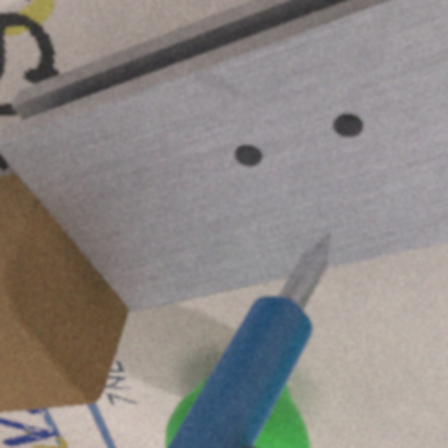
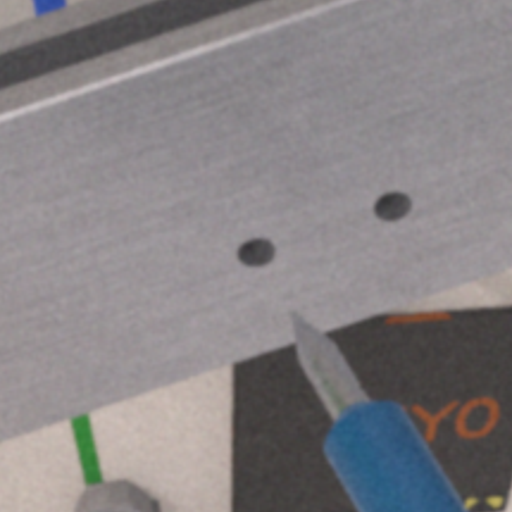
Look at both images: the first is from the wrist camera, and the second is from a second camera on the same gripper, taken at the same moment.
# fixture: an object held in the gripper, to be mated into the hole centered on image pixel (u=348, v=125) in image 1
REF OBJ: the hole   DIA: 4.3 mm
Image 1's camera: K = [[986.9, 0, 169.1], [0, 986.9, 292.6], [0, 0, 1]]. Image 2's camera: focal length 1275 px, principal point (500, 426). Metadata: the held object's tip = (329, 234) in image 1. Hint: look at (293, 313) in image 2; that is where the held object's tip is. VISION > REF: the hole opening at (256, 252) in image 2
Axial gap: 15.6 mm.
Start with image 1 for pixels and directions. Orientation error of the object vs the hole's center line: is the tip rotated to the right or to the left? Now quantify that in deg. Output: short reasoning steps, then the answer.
Tip at (329, 234)
30 mm back along its center line: (235, 402)
If it were straight, that would be at (301, 418)
The difference has a component of 67.5 px to the left
At about 8.64 px/mm, that's 67.5 / 8.64 = 7.8 mm
Its tail end leans asin(7.8 / 30) = 15° that way, so its tip points to the right
Answer: right, 15°

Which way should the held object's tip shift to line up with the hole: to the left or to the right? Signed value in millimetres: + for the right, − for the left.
0.3

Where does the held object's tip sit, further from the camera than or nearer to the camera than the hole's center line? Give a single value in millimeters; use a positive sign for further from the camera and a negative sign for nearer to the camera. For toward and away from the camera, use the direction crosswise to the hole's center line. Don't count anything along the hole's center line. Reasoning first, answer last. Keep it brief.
Image 1: tip at (329, 234), hole at (348, 125)
Image 2: tip at (293, 313), hole at (256, 252)
Let g be the gap along the axis, d the offset away from image 1's camera, and s the offset to the right in image 1
s ≈ -0.3 mm
In image 1 it looks 14.6 mm out along the axis: 0.63 g + 0.78 d = 14.6
In image 2 it looks 6.5 mm out along the axis: 0.69 g - 0.69 d - 0.23 s = 6.5
Solving: g = 15.5 mm, d = 6.2 mm
Answer: 6.2

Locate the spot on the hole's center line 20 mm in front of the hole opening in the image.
(333, 225)

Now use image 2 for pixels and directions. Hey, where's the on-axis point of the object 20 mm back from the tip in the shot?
(382, 461)

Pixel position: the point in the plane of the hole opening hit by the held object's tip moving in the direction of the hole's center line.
(269, 210)

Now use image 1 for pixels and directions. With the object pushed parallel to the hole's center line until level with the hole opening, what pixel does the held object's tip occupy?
(340, 158)
